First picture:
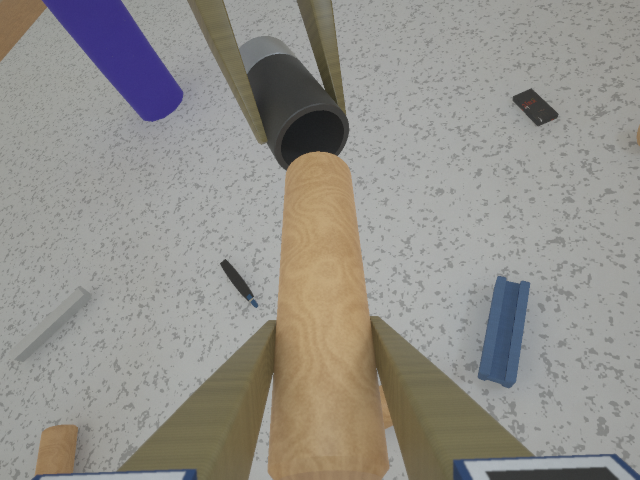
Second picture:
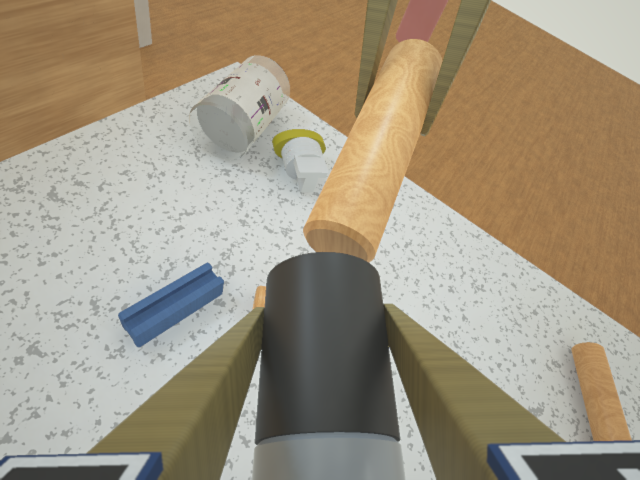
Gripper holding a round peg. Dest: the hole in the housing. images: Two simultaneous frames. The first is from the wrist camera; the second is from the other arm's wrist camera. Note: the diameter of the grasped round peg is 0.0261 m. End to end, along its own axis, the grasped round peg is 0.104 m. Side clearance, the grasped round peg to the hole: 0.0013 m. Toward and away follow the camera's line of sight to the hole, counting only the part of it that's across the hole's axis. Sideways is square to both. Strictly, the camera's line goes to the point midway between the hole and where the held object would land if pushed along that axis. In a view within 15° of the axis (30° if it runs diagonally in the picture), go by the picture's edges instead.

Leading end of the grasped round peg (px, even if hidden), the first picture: (318, 176)
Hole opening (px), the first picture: (313, 141)
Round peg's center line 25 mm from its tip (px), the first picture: (319, 220)
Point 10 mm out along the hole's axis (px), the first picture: (323, 156)
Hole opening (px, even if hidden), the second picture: (323, 282)
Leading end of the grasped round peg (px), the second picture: (336, 248)
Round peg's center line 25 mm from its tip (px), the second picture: (360, 192)
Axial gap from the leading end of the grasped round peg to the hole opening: 15.3 mm
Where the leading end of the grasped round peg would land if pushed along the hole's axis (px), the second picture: (338, 288)
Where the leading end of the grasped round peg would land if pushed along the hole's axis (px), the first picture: (303, 153)

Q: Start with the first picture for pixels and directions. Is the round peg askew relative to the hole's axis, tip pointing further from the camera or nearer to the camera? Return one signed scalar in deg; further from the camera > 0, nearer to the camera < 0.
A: 15

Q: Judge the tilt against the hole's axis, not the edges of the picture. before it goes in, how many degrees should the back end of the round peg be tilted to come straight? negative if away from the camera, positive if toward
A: -15°

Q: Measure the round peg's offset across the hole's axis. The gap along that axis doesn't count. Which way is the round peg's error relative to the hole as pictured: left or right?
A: Left

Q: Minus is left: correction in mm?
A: 6.2 mm

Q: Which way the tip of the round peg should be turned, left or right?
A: It should be turned to the left.

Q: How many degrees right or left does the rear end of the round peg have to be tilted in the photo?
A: 18° right.

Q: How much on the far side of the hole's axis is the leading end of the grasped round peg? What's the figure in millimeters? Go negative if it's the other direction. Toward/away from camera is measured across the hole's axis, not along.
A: 2.3

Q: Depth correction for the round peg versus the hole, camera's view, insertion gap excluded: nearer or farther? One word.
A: nearer

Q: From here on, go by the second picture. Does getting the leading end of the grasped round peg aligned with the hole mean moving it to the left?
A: Yes

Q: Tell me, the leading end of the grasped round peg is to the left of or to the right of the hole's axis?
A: Right
